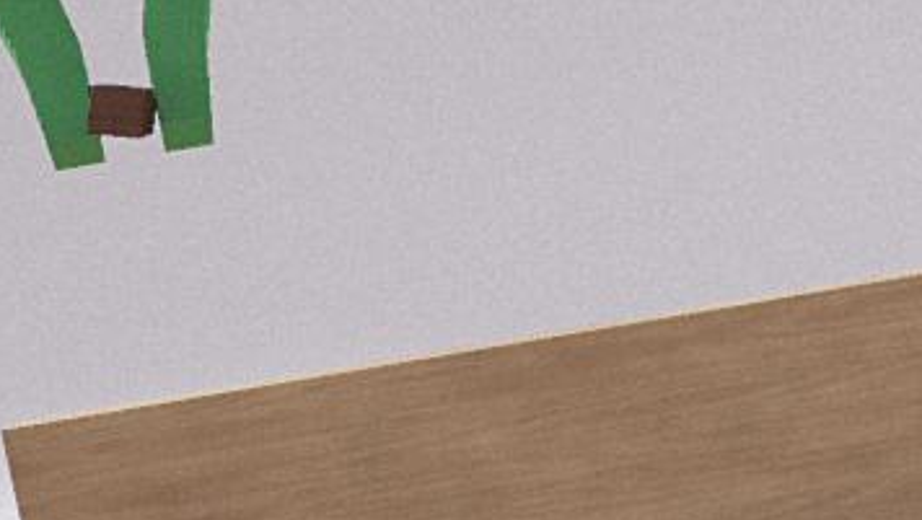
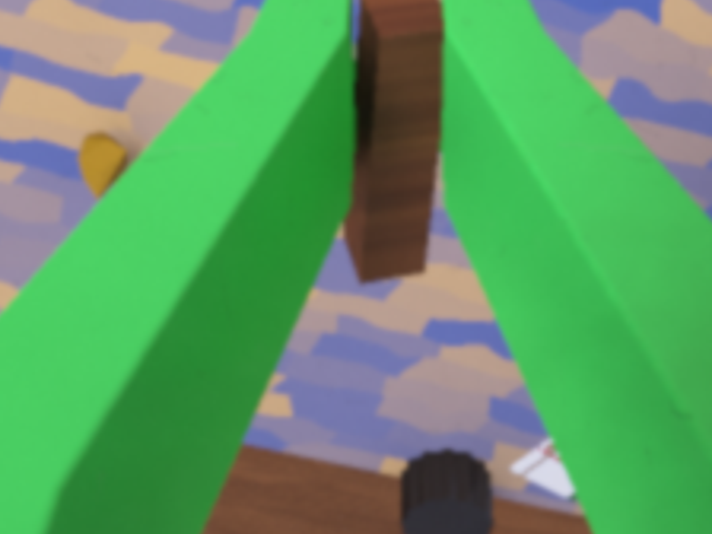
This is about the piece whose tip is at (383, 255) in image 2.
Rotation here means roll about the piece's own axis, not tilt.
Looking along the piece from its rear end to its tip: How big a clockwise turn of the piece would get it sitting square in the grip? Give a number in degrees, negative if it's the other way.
16.2
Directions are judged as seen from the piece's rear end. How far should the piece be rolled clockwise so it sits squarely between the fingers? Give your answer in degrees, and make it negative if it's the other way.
16.2
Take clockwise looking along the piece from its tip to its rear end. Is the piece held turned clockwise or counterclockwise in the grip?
Clockwise
